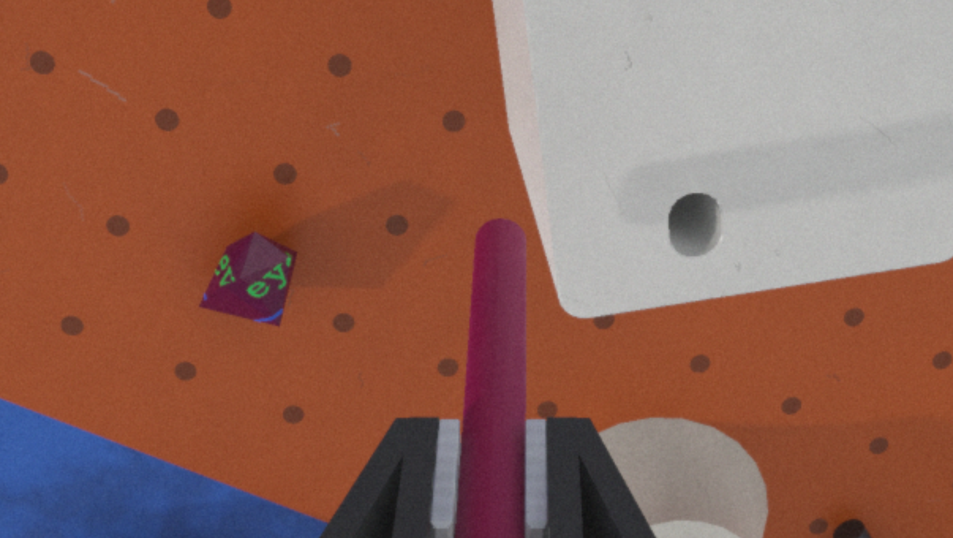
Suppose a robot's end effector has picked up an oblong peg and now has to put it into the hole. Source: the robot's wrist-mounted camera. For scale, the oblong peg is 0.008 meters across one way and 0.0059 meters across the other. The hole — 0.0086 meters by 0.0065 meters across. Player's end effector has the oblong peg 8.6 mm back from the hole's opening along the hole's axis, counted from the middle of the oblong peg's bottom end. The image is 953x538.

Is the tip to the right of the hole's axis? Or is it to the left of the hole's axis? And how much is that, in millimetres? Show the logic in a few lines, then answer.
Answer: Tip at [500, 249], hole at [695, 225]
Gap along the axis ≈ 8.6 mm
Pushed straight in, it lands at [493, 219]
Its miss has a component of 186.9 px left
Scale that way ≈ 8.25 px/mm
Offset = 186.9 / 8.25 = 22.7 mm
=> 22.7 mm left
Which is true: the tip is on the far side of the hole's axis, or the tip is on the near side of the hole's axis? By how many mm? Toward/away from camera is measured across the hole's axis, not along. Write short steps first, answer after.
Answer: Tip at [500, 249], hole at [695, 225]
Gap along the axis ≈ 8.6 mm
Pushed straight in, it lands at [493, 219]
Its miss has a component of 77.4 px to the near side
Scale that way ≈ 7.47 px/mm
Offset = 77.4 / 7.47 = 10.4 mm
=> 10.4 mm to the near side
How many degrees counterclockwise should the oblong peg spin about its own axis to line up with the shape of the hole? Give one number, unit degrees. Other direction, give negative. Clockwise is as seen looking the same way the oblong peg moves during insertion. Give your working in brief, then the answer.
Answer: Across its tip, its midline runs from [475, 249] to [526, 249]
Matched to the hole, that would run from [475, 252] to [526, 247]
So it's rolled about 7° clockwise
=> 7
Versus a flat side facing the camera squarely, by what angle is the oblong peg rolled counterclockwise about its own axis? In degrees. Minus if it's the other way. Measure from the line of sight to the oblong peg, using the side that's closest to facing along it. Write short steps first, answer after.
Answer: Across its tip, its midline runs from [475, 249] to [526, 249]
Square to the camera, that would run from [475, 248] to [526, 250]
So it's rolled about 2° counterclockwise
=> 2
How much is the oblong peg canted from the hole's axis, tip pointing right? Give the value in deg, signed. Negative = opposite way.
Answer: 7
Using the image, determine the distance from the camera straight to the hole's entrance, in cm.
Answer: 19.4 cm
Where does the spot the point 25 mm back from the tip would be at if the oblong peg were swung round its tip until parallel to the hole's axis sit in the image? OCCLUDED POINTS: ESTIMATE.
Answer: [525, 352]
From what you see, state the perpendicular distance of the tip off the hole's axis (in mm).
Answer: 24.9
